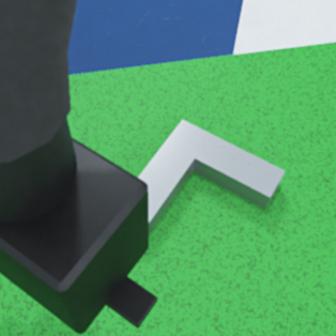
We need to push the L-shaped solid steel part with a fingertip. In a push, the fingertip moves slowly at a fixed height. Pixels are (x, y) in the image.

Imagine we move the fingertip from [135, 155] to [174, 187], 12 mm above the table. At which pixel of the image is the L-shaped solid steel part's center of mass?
[194, 174]

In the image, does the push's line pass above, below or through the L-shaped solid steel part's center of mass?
Below it

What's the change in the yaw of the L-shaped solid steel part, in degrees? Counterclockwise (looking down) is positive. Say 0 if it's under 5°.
15
